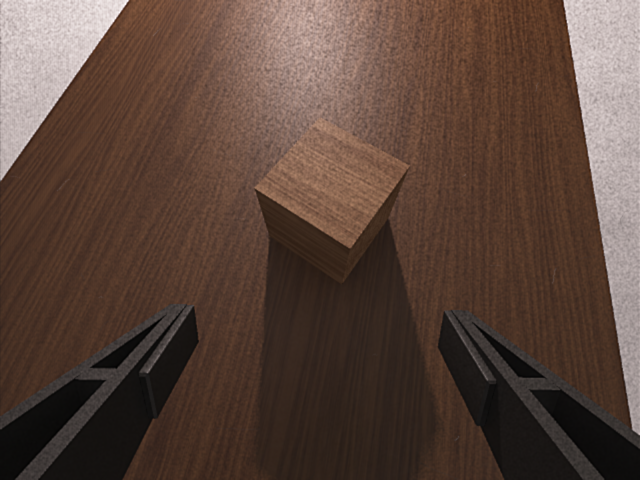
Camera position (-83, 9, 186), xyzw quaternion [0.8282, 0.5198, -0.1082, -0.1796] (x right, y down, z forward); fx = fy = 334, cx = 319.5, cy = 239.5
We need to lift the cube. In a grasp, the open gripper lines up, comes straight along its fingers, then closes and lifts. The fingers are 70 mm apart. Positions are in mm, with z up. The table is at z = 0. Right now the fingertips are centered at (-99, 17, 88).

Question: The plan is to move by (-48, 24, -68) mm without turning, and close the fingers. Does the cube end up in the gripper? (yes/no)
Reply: no

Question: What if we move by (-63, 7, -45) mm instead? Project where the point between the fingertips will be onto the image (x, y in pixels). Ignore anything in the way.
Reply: (275, 216)

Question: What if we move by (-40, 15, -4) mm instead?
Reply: (306, 203)
